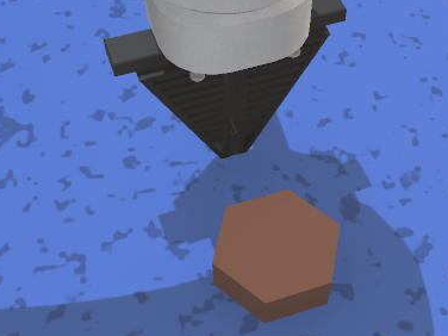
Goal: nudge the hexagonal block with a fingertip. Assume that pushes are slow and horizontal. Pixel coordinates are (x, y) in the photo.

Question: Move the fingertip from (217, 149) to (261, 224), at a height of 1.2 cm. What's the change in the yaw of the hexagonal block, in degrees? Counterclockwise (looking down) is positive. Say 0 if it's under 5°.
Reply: 0
